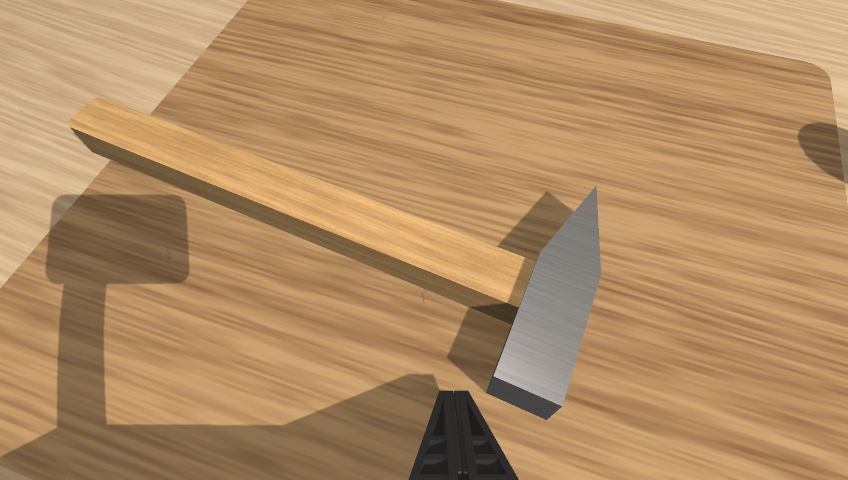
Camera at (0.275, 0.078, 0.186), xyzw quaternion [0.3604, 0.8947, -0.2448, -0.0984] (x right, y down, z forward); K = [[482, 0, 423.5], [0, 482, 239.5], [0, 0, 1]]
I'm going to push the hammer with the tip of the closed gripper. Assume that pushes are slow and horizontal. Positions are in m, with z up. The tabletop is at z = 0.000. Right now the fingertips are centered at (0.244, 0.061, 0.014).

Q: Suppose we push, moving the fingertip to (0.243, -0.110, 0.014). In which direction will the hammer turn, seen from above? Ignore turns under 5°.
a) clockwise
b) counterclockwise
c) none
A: a
